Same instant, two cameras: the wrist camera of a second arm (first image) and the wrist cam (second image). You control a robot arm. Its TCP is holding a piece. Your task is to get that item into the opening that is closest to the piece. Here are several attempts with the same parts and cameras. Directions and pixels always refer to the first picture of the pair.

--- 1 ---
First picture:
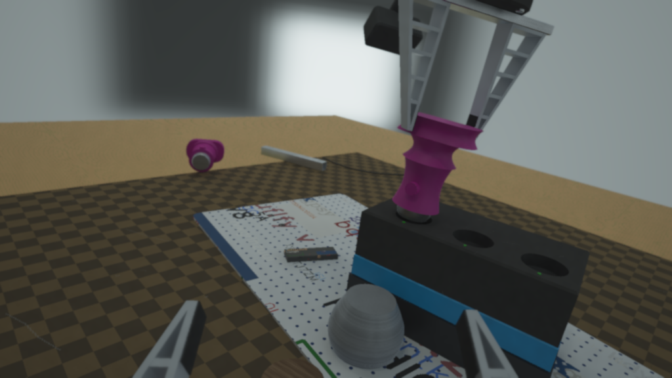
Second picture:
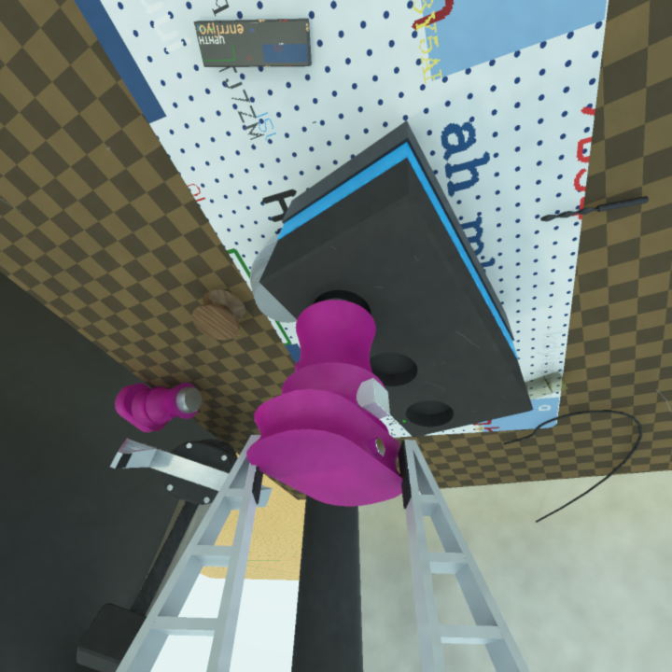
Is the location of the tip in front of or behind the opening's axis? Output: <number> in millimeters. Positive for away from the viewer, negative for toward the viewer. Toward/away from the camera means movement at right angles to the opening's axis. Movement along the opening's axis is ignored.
-2.1

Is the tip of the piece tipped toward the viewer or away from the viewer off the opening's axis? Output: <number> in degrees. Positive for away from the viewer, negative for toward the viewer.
-3
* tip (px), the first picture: (412, 215)
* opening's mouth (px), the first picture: (413, 216)
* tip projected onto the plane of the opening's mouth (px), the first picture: (411, 217)

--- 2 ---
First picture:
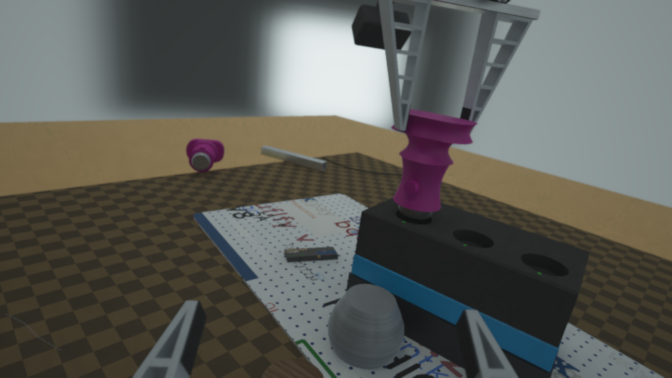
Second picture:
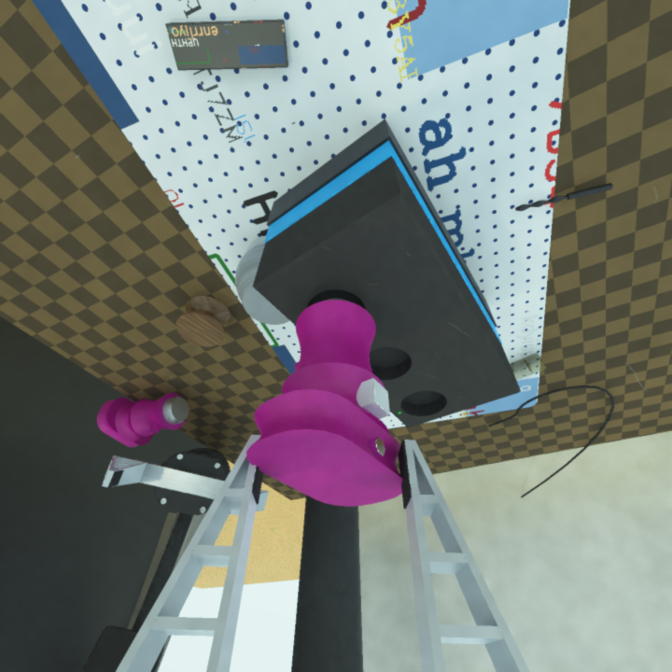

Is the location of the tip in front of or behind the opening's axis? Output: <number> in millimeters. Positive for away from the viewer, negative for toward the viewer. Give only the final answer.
0.0

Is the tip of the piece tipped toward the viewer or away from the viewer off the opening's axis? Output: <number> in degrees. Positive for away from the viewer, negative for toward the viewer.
0
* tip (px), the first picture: (414, 213)
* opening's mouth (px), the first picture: (413, 216)
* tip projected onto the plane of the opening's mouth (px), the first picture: (413, 216)
